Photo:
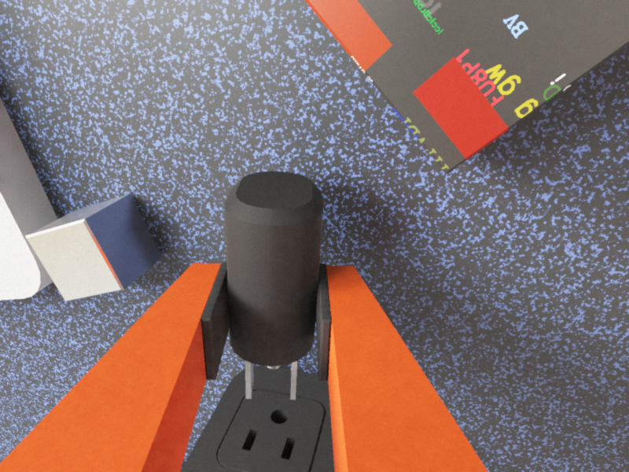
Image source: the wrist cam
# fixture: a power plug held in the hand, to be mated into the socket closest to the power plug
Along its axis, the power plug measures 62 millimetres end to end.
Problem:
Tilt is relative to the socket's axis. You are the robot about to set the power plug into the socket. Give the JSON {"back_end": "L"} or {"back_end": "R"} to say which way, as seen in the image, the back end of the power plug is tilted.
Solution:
{"back_end": "R"}
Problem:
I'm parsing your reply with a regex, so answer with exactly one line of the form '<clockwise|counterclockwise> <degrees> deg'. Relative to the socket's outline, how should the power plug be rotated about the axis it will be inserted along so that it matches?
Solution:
clockwise 14 deg
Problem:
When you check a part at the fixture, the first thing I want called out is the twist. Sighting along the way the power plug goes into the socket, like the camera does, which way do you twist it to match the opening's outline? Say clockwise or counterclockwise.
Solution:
clockwise
